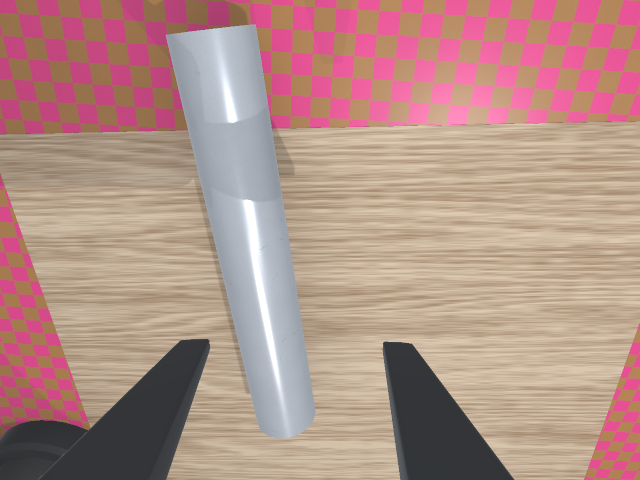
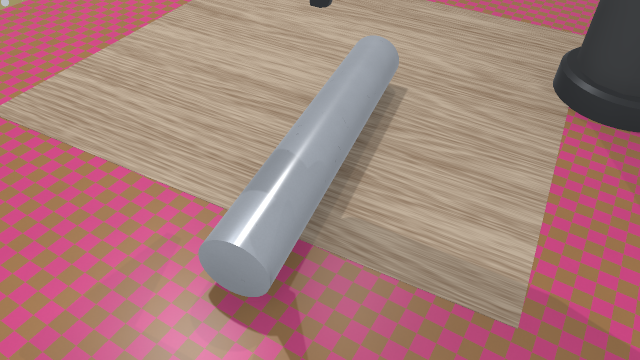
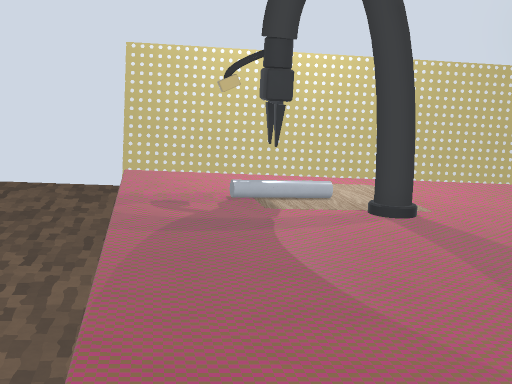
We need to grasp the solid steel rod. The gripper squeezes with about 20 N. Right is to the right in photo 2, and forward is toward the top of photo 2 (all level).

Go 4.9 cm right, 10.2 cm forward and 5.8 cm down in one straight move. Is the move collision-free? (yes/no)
yes
